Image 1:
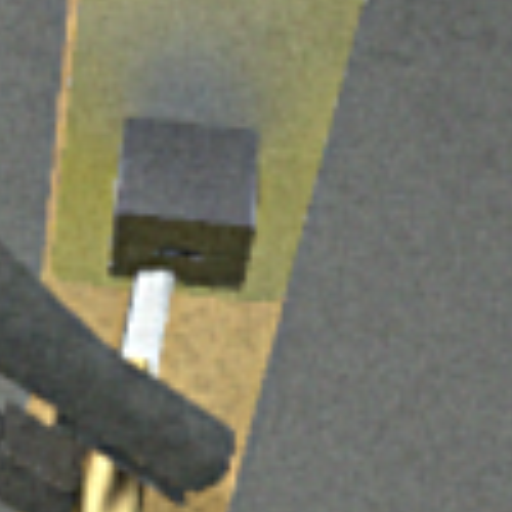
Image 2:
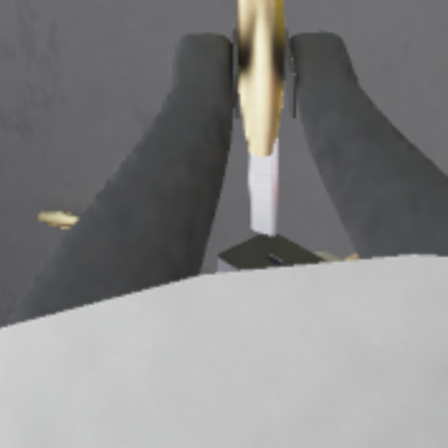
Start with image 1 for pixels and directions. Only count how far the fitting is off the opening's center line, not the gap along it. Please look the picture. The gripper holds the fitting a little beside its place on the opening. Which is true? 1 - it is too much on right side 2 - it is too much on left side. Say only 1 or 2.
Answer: 2

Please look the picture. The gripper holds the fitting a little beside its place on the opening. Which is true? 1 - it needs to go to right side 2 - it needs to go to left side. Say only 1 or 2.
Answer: 1

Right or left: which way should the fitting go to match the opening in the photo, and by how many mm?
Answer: Right, 2.7 mm

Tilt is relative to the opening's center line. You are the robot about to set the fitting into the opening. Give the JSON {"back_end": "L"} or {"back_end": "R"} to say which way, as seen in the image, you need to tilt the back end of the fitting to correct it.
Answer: {"back_end": "R"}

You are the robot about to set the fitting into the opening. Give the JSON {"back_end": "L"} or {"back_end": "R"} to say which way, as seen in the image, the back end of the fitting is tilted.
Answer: {"back_end": "L"}

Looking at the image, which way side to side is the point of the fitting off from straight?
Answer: Right

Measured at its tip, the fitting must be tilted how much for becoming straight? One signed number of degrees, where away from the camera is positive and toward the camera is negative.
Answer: -5°

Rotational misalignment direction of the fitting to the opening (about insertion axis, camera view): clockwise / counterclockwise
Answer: counterclockwise

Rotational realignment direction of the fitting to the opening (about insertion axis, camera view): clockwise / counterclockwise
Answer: clockwise

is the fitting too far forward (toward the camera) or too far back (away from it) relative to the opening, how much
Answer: too far forward, 5.9 mm

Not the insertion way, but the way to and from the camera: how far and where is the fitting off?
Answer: 5.9 mm too close to the camera

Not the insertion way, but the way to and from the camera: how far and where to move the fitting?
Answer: 5.9 mm farther from the camera
